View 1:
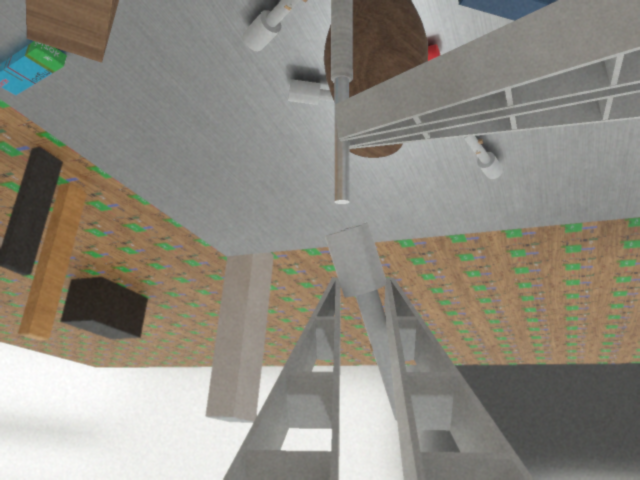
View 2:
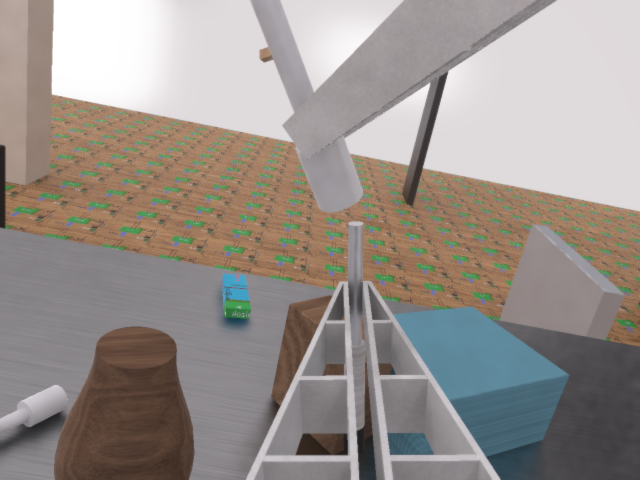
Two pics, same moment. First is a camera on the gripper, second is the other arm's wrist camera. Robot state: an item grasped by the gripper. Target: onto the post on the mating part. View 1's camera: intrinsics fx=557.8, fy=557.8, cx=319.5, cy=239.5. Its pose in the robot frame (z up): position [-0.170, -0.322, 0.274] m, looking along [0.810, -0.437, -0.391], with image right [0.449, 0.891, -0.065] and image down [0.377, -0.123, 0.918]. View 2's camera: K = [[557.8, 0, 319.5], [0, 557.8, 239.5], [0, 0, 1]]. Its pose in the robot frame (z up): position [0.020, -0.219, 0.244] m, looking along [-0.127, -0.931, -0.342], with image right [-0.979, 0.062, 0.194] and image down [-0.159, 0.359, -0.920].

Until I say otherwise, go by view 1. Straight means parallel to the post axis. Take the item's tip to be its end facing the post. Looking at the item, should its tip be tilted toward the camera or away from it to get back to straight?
away
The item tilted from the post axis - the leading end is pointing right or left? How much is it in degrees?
Left, 17 degrees
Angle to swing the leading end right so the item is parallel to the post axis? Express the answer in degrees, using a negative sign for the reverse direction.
17
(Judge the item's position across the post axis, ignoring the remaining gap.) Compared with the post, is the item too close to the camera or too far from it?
Too far
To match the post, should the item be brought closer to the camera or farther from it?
Closer
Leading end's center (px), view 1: (346, 228)
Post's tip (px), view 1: (342, 202)
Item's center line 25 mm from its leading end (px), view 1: (367, 296)
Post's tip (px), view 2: (355, 223)
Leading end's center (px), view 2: (341, 199)
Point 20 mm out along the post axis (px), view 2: (356, 165)
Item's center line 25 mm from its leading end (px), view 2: (315, 133)
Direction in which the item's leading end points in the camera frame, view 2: [0.34, 0.81, 0.48]
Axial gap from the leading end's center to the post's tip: 8.3 mm
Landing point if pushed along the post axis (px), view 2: (341, 223)
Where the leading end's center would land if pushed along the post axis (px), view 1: (346, 205)
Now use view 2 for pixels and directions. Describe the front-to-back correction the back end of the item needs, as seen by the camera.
Leaning away from the camera
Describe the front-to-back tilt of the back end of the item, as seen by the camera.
Leaning toward the camera
